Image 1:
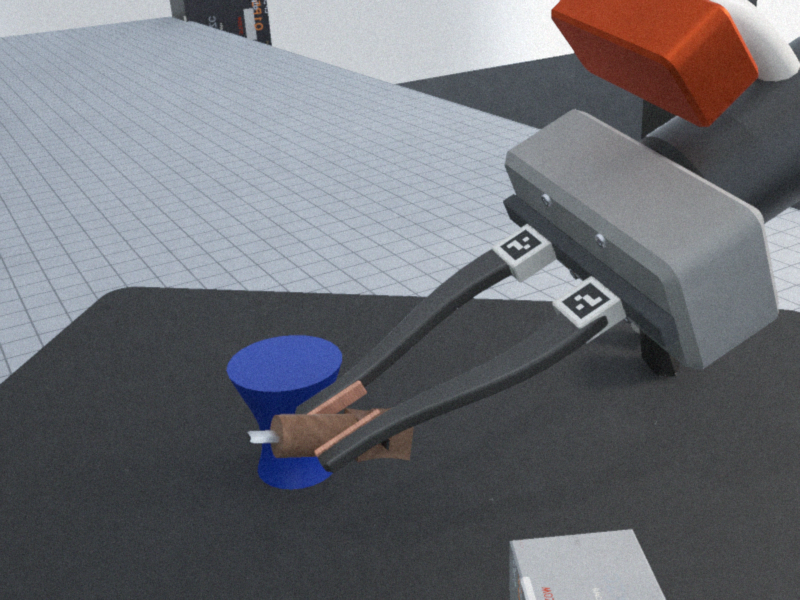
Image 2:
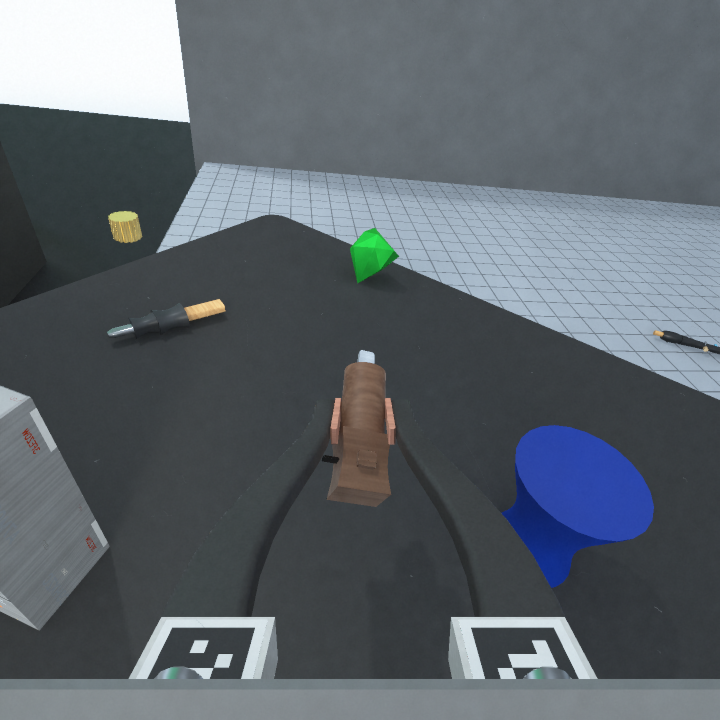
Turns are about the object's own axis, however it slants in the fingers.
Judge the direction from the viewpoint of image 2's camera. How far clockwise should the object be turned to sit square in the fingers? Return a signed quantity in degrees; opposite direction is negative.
-17.6
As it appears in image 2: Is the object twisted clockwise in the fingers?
yes
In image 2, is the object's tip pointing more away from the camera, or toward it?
away
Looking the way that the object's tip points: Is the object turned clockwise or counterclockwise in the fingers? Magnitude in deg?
clockwise, 17.6°
